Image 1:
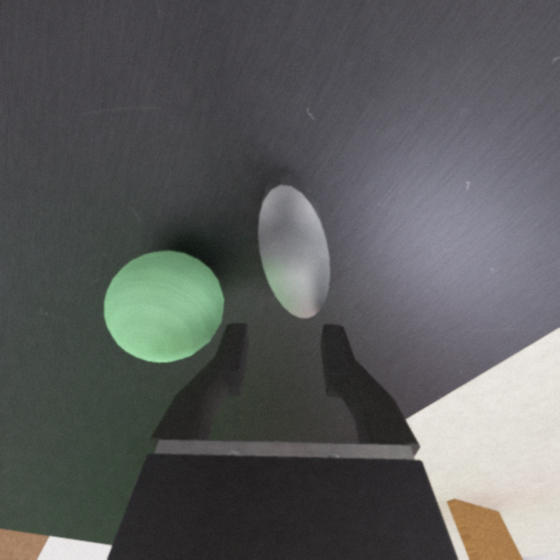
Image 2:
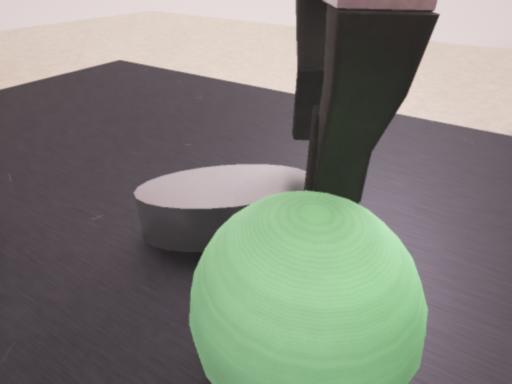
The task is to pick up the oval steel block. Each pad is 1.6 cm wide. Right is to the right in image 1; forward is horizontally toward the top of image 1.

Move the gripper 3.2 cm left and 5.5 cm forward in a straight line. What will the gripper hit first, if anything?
The ball
